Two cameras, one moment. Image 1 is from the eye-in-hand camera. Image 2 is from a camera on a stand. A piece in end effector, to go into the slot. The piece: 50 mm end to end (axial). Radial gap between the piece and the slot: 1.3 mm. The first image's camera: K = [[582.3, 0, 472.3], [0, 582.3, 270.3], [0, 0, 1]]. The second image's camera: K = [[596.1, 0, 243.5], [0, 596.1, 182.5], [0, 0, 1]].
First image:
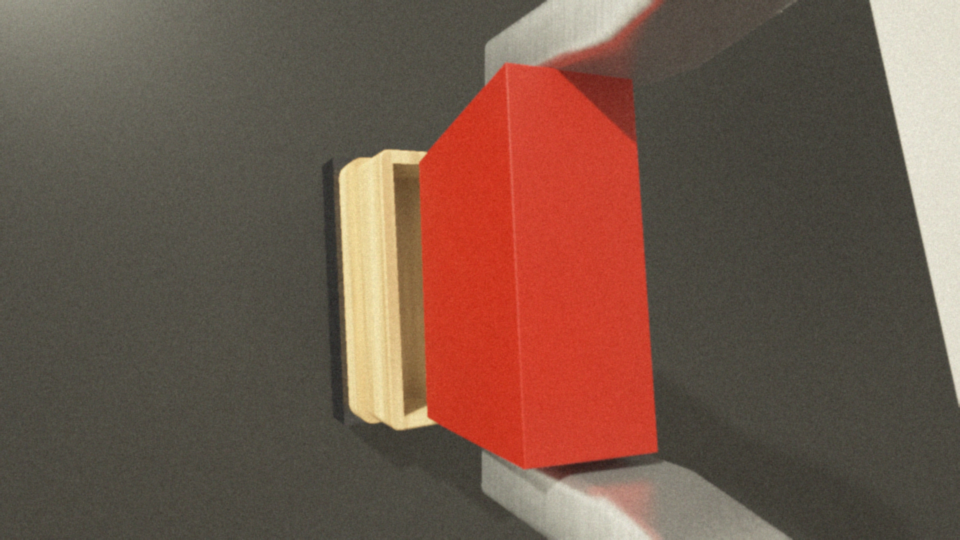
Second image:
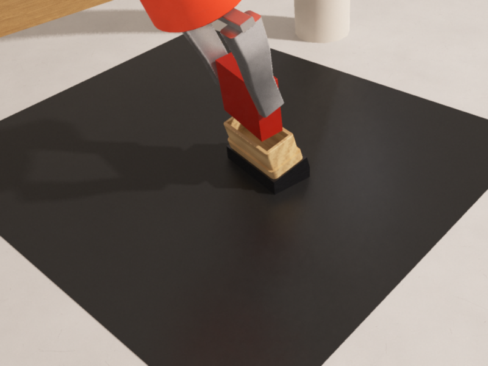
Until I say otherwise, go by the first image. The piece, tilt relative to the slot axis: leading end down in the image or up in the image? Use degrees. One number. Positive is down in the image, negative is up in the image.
4
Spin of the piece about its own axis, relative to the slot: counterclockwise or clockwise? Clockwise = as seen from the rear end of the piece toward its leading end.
Clockwise
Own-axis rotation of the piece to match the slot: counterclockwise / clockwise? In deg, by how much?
Counterclockwise, 2 degrees
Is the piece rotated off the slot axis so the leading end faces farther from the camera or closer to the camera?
Farther
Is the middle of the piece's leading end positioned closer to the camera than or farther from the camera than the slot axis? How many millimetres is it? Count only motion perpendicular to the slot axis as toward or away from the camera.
Farther, 0.9 mm
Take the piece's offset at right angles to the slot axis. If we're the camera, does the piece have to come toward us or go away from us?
toward us
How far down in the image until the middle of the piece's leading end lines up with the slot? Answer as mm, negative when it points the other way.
0.0
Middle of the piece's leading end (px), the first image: (468, 286)
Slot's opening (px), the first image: (444, 286)
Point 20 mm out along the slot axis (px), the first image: (485, 286)
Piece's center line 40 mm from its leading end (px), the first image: (550, 266)
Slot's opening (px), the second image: (256, 128)
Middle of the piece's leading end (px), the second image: (252, 119)
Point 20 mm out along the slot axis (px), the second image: (250, 110)
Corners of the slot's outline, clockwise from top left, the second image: (227, 122), (247, 107), (288, 134), (267, 151)
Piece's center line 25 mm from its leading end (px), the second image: (249, 95)
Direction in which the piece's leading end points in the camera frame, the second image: [0.12, 0.70, 0.70]
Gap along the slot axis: 10.5 mm
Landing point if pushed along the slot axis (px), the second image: (256, 129)
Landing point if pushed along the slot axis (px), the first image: (448, 286)
